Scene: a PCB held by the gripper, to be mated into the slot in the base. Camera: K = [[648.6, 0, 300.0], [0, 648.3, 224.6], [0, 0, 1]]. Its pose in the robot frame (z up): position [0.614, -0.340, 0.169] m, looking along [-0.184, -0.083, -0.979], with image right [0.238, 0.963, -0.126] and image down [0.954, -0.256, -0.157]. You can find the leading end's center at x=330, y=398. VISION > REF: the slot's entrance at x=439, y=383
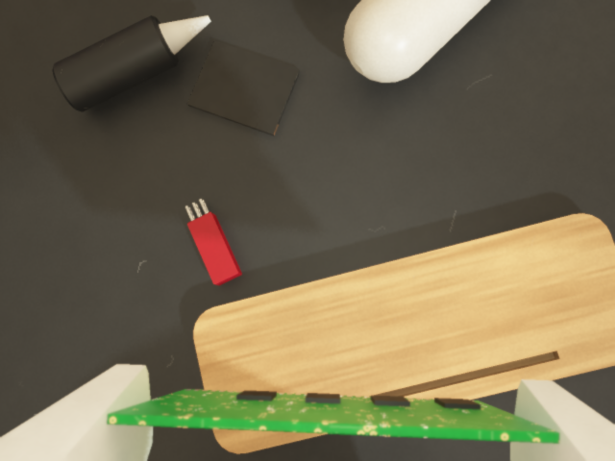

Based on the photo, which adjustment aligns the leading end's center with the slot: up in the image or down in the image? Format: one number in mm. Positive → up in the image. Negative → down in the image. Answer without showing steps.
0
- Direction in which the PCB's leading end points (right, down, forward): [0.05, 0.18, 0.98]
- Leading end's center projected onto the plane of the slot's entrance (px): x=341, y=384
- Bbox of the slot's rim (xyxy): [324, 351, 557, 415]
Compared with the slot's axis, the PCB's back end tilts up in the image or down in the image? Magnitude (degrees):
Up, 1 degree
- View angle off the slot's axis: 6 degrees
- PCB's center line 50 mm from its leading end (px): x=329, y=424
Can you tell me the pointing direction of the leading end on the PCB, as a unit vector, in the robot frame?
[0.00, -0.08, -1.00]
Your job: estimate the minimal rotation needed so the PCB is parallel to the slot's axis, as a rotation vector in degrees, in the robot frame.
[5, 0, 0]
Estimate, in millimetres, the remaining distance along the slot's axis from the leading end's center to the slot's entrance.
Can't tell exactly when looking along the axis: about 32 to 53 mm. A look from the side would help.
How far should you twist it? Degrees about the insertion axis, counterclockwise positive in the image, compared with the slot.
+16
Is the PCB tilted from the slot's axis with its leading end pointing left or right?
Left
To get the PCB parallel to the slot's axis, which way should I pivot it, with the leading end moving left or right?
Right
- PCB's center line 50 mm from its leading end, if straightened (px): x=304, y=430
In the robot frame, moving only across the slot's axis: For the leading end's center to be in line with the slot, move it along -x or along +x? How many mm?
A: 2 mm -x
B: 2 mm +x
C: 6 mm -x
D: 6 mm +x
D
